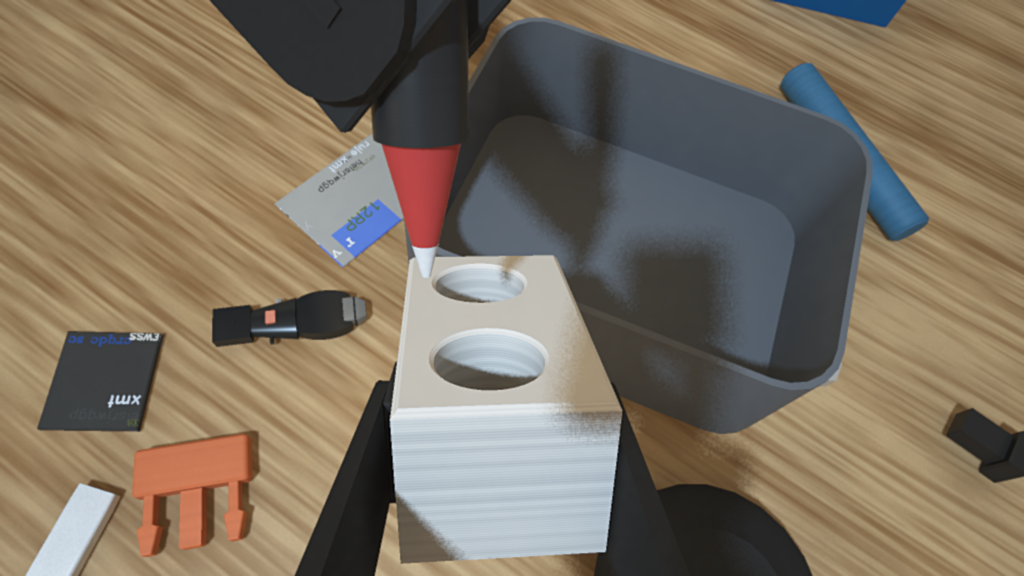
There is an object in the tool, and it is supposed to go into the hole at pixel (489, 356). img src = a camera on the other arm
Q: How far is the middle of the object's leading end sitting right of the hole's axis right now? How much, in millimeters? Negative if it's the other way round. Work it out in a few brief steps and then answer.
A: Leading end at x=426, y=275, hole at x=489, y=356
Gap along the axis ≈ 19.3 mm
Pushed straight in, it lands at x=430, y=383
Its miss has a component of 59.3 px left
Scale that way ≈ 5.86 px/mm
Offset = 59.3 / 5.86 = 10.1 mm
=> -10.1

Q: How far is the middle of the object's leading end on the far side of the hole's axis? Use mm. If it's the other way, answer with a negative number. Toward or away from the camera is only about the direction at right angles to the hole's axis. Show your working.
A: Leading end at x=426, y=275, hole at x=489, y=356
Gap along the axis ≈ 19.3 mm
Pushed straight in, it lands at x=430, y=383
Its miss has a component of 25.1 px toward the camera
Scale that way ≈ 3.1 px/mm
Offset = 25.1 / 3.1 = 8.1 mm
=> -8.1

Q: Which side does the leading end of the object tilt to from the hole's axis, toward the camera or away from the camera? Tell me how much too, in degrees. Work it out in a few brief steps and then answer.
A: If it were straight, the object would be seen about 67° from end-on
It's seen about 67° from end-on
Its back end leans 67 - 67 = 0°
=> 0°

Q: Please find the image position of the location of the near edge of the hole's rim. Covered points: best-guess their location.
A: x=492, y=387

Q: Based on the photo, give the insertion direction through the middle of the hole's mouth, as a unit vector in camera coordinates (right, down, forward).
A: [-0.02, 0.90, 0.43]

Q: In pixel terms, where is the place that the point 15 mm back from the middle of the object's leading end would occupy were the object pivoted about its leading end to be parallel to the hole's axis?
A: x=422, y=178
